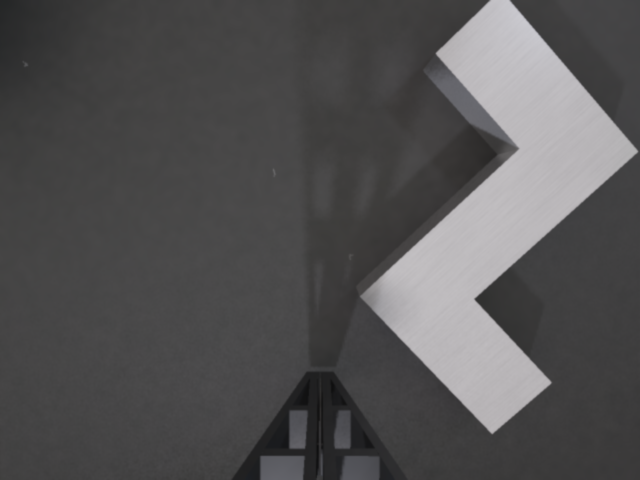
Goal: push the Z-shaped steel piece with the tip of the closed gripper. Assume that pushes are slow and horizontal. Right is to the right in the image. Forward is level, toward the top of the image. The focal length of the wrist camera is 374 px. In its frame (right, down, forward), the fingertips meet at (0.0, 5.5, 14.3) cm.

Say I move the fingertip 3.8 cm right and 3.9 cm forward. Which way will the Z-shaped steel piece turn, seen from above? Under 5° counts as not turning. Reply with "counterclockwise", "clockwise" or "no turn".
no turn
